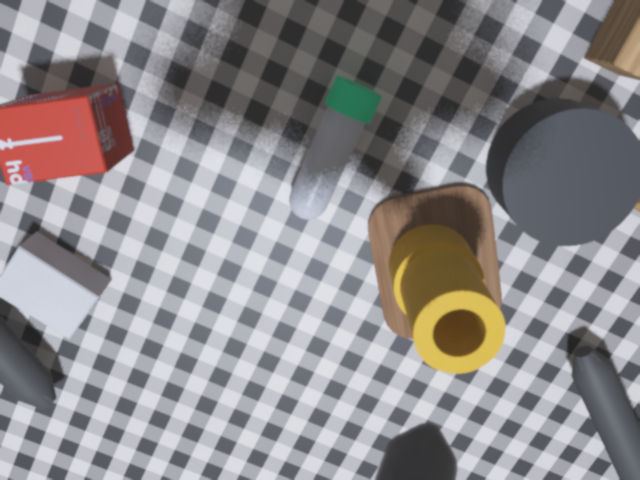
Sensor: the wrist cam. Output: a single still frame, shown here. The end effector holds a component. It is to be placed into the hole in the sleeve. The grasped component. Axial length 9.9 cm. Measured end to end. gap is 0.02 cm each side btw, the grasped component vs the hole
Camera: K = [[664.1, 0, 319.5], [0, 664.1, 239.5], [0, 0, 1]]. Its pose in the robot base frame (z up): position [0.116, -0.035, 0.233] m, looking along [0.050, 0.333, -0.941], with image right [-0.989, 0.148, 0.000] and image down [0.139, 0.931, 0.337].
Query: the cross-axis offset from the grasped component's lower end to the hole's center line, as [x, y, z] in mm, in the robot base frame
[-16.5, 2.7, 0.0]

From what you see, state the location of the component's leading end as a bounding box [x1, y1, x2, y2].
[413, 422, 443, 448]

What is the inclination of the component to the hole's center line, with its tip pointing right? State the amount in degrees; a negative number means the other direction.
18

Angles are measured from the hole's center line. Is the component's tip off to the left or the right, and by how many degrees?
The right, 18°

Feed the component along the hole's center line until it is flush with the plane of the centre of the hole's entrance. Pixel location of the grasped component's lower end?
(402, 332)

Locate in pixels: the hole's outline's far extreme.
(466, 355)

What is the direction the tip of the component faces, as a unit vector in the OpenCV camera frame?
[0.32, -0.34, 0.88]

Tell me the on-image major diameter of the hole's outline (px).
54 px

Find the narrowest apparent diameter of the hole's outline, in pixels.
47 px

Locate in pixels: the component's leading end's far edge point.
(432, 448)

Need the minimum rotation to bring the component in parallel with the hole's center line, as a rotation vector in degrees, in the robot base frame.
[-1, -19, 0]

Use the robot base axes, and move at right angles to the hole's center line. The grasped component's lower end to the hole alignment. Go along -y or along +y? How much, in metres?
+y, 0.0027 m

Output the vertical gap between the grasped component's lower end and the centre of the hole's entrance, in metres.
0.0494 m

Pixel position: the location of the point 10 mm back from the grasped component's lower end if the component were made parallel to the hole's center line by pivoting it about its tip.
(435, 464)

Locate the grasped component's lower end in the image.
(428, 435)

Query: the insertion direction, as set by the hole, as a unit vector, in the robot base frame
[0.00, 0.00, -1.00]

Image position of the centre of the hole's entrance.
(459, 333)

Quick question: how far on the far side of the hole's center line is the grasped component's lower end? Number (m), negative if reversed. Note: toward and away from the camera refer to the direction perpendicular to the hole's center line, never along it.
-0.0059

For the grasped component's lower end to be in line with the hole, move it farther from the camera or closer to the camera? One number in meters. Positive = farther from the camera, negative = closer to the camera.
0.0059
